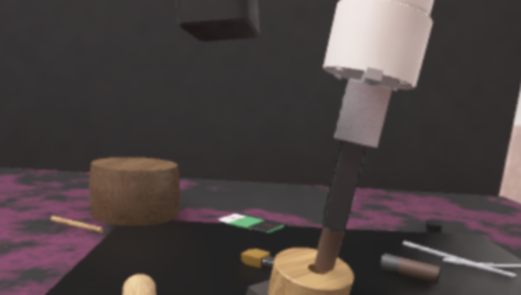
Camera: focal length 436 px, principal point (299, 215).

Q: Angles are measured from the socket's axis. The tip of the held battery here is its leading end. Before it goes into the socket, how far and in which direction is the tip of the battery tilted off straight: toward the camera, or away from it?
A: 12° away from the camera

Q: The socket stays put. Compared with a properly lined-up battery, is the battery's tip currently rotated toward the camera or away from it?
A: The tip is rotated 12° away from the camera.

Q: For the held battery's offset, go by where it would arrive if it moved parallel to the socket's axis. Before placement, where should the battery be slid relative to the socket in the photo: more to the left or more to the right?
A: It should be slid more to the left.

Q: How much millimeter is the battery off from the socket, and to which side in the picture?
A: 3.5 mm to the right
